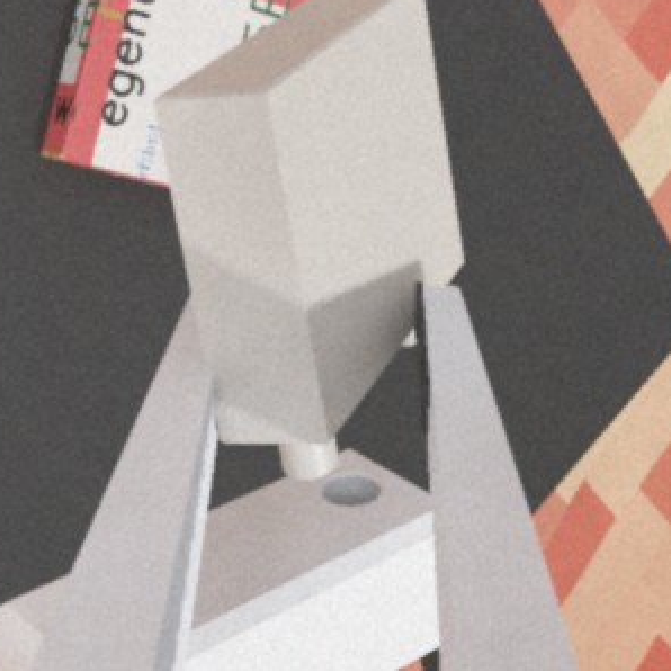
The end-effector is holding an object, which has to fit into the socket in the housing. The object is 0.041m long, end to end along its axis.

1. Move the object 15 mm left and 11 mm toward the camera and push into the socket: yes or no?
No. Tilt the object's tail end 7° right and 4° toward the camera, pivoting on its leading end. Roll it 31° clockwise, as seen from its tail end. Then make that move, and push it straight in.

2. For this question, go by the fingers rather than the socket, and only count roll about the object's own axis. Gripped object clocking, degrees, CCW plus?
-19°
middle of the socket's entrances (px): (232, 544)
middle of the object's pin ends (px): (364, 398)
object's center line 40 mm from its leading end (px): (303, 43)
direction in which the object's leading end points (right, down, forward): [0.16, 0.95, 0.28]
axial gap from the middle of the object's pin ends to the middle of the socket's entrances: 11 mm
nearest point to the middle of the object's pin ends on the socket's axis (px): (227, 455)
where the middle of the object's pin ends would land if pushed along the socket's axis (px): (366, 483)
